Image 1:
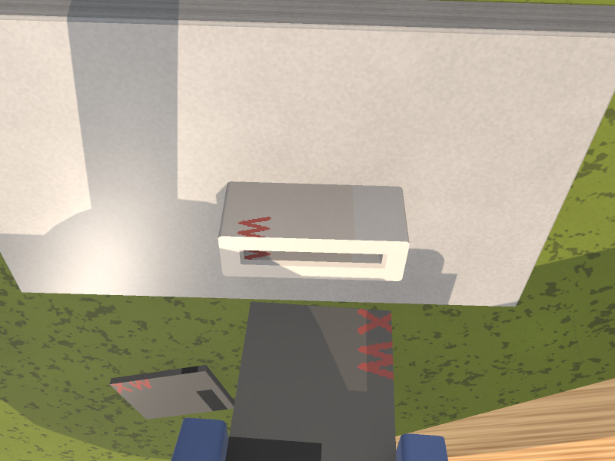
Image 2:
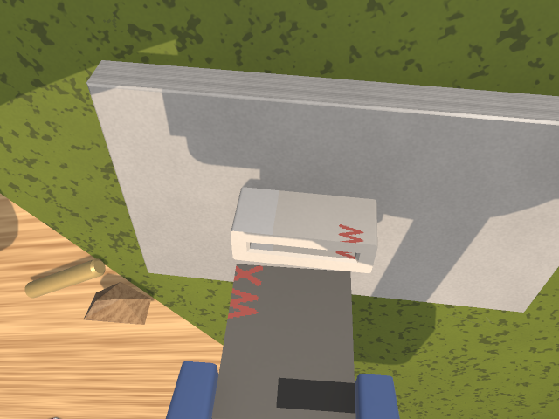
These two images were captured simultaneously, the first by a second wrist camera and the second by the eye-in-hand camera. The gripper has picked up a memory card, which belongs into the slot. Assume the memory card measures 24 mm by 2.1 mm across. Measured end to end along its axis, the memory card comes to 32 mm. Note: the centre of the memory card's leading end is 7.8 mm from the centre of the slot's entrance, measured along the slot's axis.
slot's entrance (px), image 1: (313, 259)
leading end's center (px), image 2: (293, 270)
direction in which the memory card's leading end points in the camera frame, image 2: [0.07, -0.73, 0.68]
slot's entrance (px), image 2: (302, 252)
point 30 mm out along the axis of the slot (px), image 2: (289, 380)

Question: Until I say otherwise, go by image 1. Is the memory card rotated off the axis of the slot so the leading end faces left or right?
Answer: right
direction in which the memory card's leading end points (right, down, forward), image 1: [0.07, -0.73, 0.68]

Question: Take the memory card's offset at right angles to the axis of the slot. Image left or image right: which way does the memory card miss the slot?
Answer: Image right
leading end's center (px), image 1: (320, 308)
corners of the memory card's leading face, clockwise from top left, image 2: (236, 263), (350, 270), (349, 276), (236, 269)
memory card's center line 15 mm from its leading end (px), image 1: (315, 388)

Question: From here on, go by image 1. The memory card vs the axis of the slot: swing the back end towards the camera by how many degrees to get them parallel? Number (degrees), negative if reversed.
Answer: 1
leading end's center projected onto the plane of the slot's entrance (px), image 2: (296, 241)
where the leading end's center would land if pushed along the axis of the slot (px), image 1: (320, 273)
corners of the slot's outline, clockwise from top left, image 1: (243, 252), (383, 256), (381, 266), (243, 262)
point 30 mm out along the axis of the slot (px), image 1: (310, 420)

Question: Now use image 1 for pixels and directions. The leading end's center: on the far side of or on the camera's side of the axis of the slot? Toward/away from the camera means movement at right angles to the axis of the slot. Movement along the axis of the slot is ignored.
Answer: far side

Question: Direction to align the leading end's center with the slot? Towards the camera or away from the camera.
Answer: towards
